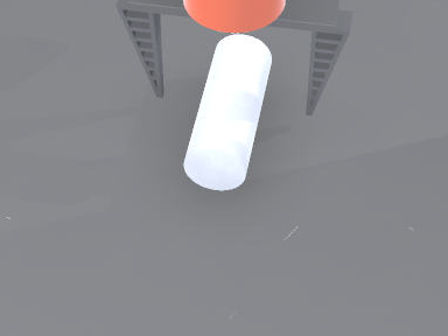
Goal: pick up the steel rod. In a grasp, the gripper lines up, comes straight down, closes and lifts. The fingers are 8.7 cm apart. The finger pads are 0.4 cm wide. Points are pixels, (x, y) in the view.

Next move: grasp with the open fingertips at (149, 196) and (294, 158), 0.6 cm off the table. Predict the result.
It slips out as the fingers close.
